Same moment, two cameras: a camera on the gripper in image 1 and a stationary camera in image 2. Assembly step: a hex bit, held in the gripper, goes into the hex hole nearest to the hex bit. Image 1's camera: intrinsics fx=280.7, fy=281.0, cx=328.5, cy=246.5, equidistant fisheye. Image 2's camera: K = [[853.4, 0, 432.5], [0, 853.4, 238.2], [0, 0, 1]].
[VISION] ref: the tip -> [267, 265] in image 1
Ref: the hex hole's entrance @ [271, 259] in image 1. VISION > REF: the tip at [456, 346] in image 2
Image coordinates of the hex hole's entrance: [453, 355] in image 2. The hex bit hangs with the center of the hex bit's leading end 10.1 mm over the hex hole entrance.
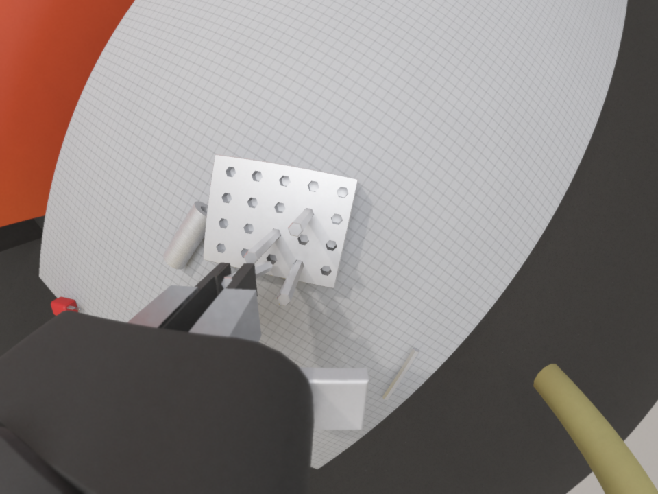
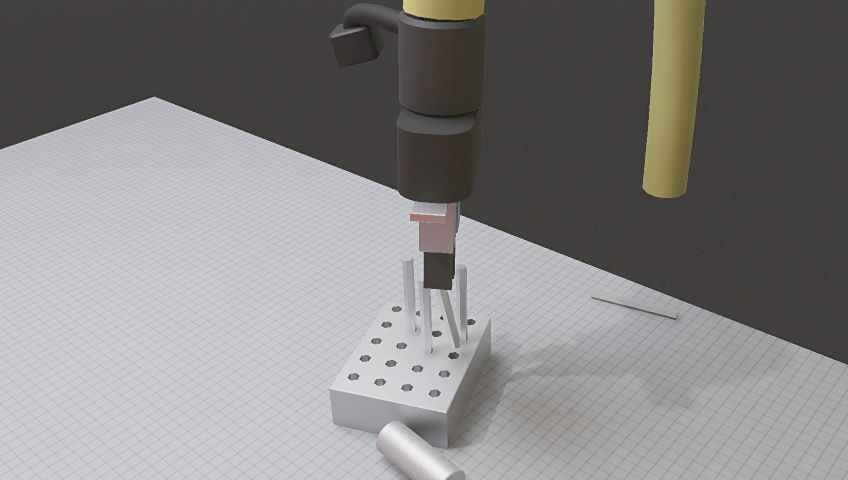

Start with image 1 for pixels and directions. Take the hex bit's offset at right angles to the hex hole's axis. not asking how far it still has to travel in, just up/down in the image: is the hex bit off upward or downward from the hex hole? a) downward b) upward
a
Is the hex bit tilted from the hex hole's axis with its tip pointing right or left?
Right
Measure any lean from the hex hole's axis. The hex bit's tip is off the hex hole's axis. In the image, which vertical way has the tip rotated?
Down
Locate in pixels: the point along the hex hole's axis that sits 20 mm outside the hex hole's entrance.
[265, 267]
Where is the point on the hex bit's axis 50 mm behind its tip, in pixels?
[245, 276]
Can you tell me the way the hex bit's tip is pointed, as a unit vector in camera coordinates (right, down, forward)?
[0.06, -0.06, 1.00]
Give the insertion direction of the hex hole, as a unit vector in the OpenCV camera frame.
[0.03, -0.25, 0.97]
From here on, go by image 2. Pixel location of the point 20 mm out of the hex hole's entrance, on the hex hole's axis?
[453, 334]
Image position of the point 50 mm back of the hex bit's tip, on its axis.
[442, 292]
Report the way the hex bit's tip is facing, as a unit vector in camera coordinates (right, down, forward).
[0.22, 0.84, 0.50]
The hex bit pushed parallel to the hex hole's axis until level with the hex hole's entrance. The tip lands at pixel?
[456, 356]
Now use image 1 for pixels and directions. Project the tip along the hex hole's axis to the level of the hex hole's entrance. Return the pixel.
[270, 262]
